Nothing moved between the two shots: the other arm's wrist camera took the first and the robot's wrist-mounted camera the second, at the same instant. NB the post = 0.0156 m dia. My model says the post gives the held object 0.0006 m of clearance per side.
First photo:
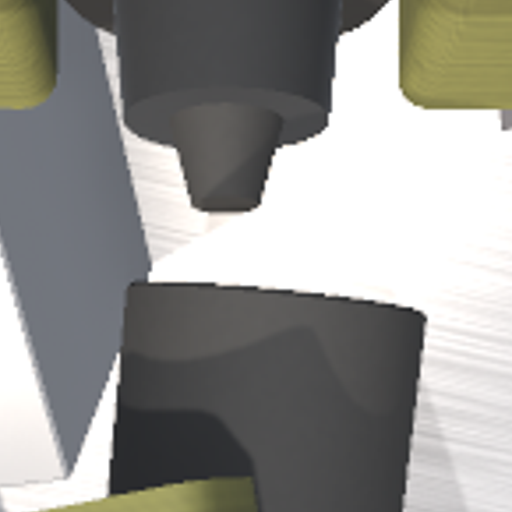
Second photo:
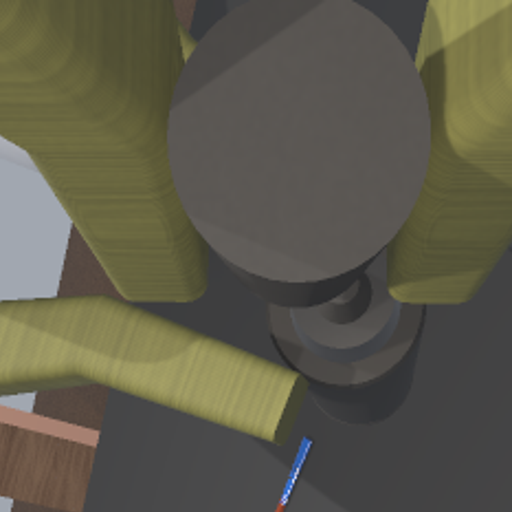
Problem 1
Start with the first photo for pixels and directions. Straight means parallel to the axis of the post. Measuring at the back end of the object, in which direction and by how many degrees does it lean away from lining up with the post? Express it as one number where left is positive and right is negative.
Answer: +5.6°

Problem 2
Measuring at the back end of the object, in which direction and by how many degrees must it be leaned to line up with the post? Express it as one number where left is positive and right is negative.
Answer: -5.6°

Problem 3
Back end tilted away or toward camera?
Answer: away

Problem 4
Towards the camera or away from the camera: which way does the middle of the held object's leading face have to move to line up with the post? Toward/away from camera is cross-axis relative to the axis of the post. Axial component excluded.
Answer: away

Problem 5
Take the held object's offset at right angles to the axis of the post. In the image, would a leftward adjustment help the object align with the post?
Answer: Yes

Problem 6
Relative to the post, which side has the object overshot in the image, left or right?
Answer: Right
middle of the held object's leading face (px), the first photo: x=276, y=298
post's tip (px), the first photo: x=225, y=205
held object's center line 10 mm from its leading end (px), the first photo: x=259, y=455
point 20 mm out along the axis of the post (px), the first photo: x=222, y=500
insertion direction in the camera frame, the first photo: [0.01, -1.00, -0.01]
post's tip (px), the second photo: x=340, y=284
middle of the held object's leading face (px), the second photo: x=297, y=223
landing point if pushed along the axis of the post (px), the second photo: x=303, y=239
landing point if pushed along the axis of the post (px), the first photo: x=277, y=178

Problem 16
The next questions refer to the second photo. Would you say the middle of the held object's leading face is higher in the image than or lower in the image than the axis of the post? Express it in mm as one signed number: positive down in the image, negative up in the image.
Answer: -5.5
